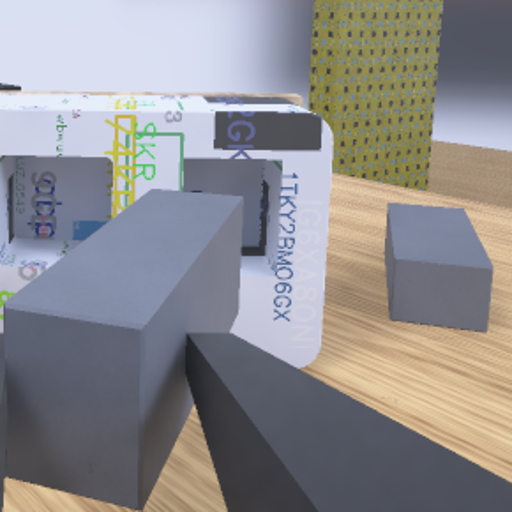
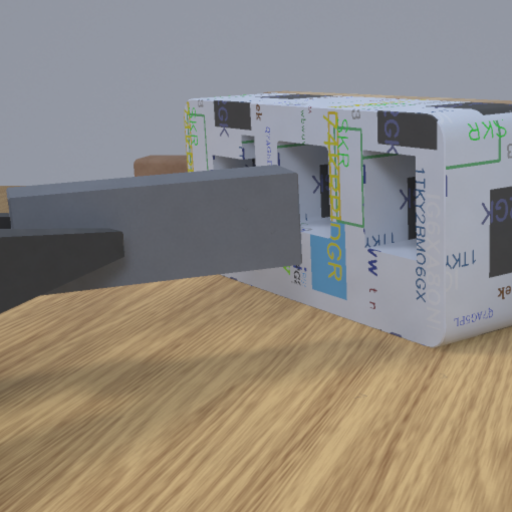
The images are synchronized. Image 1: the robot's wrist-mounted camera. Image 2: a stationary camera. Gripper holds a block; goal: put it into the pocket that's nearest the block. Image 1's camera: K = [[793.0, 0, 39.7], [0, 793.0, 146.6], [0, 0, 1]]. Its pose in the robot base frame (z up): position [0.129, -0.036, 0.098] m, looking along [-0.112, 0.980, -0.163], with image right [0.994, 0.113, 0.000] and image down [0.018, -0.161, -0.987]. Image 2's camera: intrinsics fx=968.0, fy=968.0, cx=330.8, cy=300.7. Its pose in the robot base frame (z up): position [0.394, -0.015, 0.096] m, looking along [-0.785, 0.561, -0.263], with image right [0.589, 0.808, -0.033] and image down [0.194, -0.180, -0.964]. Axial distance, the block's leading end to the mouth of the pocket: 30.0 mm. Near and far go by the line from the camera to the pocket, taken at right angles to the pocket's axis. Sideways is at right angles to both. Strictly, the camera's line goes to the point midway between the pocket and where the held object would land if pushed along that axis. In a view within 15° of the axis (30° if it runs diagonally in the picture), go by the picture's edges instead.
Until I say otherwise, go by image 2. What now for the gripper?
Tilt the block's back end 3° toward the bottom of the picture and 17° nearer to the camera, pivoting on its leading end. Move the block 2 mm toward the bottom of the picture and 12 mm nearer to the camera. Then slide it straight in.

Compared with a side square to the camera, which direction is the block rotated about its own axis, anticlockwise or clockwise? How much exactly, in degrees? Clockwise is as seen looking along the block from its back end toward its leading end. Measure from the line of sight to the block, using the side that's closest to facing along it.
clockwise, 11°
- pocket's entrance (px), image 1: (230, 217)
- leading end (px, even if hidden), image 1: (195, 249)
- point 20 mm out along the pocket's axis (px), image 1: (240, 237)
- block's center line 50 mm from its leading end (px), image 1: (135, 325)
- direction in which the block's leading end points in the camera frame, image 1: [0.40, -0.16, 0.90]
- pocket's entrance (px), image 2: (389, 204)
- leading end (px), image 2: (290, 213)
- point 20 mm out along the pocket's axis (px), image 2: (338, 212)
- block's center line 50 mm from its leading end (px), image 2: (128, 230)
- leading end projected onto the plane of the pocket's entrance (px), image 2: (366, 201)
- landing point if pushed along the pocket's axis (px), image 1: (186, 218)

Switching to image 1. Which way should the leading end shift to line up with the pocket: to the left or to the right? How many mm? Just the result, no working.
right, 11 mm

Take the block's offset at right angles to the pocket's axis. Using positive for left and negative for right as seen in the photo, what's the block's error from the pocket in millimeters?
+11 mm
